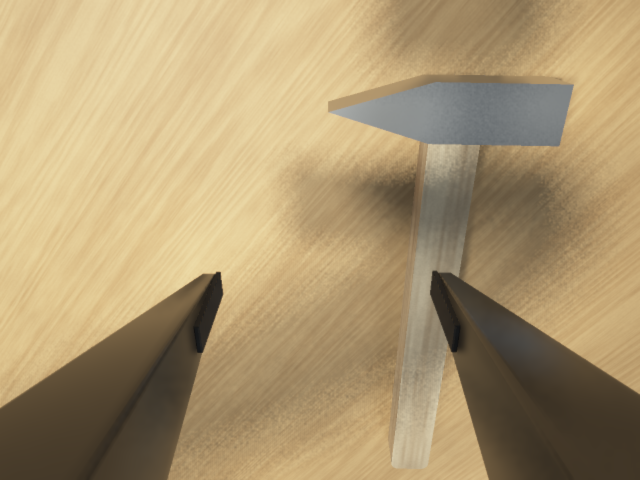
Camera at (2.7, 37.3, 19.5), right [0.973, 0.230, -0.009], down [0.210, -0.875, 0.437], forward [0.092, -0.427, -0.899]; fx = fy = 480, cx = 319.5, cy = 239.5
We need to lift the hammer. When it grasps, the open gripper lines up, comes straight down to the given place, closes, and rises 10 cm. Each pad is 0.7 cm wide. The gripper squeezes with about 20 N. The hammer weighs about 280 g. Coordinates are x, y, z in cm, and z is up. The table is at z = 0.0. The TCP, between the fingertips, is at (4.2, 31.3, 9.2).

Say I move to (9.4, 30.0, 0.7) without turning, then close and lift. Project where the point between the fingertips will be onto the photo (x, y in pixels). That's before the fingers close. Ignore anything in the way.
(435, 229)

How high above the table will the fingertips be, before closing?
0.7 cm

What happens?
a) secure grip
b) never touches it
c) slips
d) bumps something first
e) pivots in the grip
a

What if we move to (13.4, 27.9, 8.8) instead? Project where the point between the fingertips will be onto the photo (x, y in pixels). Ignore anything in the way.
(594, 429)

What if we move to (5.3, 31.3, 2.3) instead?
(352, 194)

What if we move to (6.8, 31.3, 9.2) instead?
(426, 303)

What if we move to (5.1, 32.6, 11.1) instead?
(385, 288)

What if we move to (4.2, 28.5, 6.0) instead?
(306, 304)

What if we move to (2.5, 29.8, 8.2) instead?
(254, 296)

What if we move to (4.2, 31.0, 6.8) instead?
(323, 249)

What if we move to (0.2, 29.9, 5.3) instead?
(196, 232)
